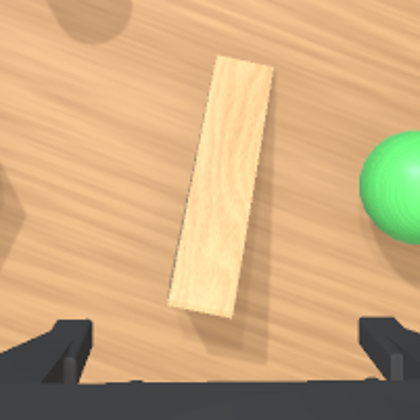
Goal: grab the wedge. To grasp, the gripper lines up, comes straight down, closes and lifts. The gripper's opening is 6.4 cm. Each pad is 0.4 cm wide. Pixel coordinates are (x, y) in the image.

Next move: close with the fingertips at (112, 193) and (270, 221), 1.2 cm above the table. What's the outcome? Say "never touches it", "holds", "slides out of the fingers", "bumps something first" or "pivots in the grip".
holds
